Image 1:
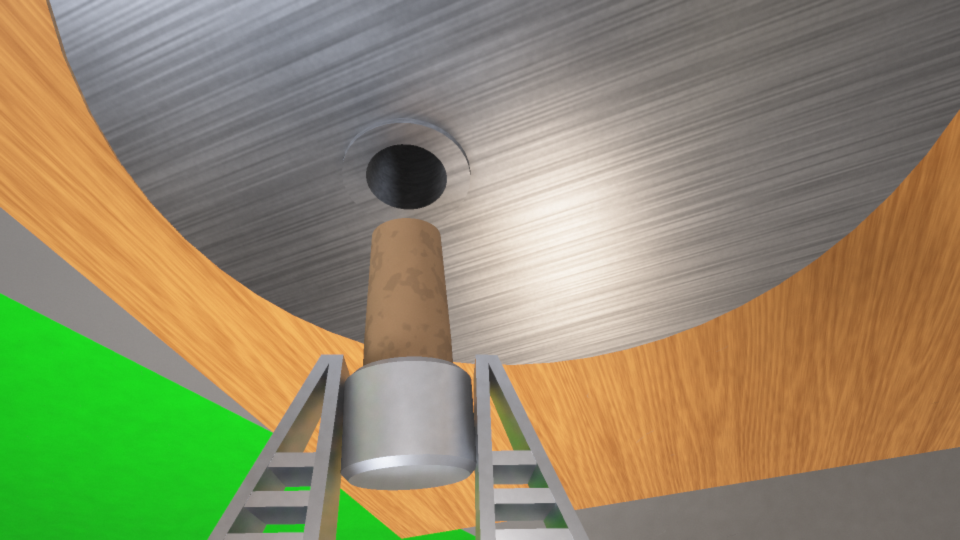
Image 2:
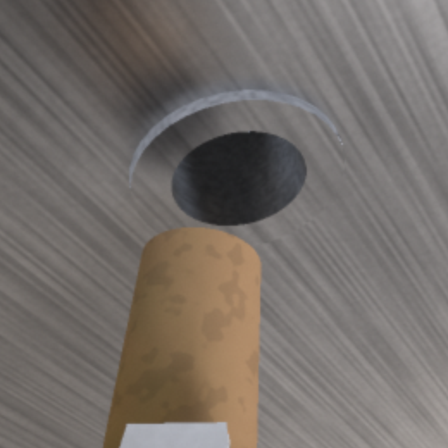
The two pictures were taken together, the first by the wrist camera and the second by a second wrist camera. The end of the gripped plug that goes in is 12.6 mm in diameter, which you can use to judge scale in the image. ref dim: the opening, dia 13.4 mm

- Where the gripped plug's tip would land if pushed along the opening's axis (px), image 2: (187, 190)
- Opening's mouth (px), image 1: (406, 178)
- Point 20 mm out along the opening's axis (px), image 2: (278, 350)
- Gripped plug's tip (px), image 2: (201, 262)
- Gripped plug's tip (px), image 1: (406, 237)
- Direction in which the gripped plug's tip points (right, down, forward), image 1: [-0.07, -0.86, 0.50]
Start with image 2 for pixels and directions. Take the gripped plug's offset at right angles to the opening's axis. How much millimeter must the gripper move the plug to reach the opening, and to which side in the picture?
5 mm to the right
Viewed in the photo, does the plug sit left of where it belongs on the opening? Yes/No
Yes
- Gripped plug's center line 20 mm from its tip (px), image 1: (408, 353)
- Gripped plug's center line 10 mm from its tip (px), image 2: (191, 357)
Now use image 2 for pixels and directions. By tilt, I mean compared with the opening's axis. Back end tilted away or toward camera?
away
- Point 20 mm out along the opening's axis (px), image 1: (399, 264)
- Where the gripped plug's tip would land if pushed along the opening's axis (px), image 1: (409, 202)
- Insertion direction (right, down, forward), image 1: [-0.03, -0.72, 0.70]
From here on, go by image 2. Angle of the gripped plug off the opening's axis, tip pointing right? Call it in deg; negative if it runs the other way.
+14
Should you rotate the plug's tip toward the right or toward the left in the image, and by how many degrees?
Toward the left, 14°
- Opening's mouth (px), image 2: (239, 181)
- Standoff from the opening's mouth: 9 mm
